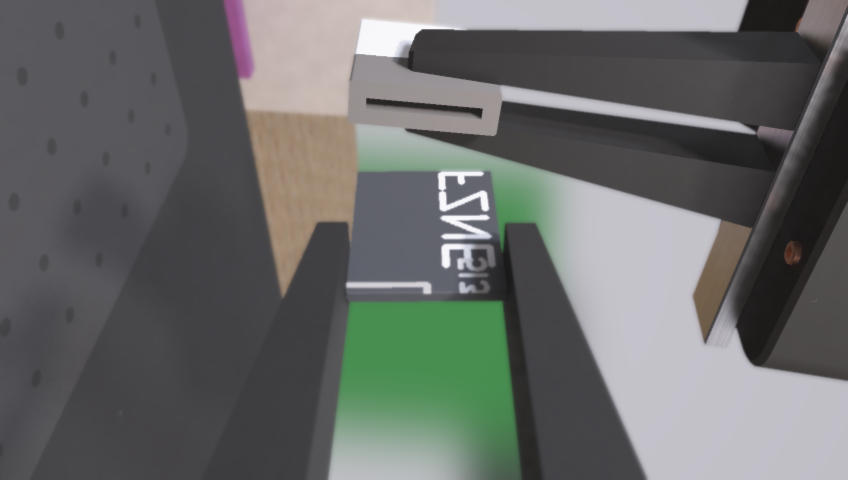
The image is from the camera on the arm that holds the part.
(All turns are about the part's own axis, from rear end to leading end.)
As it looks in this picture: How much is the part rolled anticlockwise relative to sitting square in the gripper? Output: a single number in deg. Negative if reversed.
0

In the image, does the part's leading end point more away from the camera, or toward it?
Away
